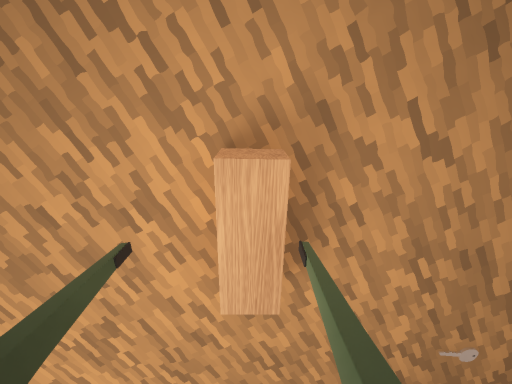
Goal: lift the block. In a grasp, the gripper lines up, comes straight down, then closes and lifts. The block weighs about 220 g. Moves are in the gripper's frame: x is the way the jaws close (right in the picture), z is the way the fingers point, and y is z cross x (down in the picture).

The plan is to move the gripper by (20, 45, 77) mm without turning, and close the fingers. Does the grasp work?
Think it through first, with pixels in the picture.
Open fingertips: (201, 241) and (301, 240)
Their height above the table: 15 mm
Way in: clear.
The fingers overlap it by 30 mm from their tips.
Width at the pads: 55 mm
Once gripped, the pads press on it head-on.
Weight: about 220 g
Center of mass: (251, 233), 13 mm horizontally from the middle of where it's gripped
The pads can hold that.
Answer: Yes.

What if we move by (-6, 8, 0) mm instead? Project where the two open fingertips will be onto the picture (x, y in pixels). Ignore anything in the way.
(123, 257) and (287, 256)

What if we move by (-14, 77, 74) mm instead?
(169, 270) and (266, 269)

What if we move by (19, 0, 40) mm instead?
(184, 215) and (313, 214)

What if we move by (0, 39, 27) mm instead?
(159, 270) and (288, 269)

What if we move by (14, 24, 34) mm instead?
(178, 248) and (305, 247)

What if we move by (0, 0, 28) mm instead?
(151, 223) and (290, 222)

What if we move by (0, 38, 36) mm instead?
(163, 261) and (286, 260)

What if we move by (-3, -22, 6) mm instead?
(123, 207) and (293, 206)
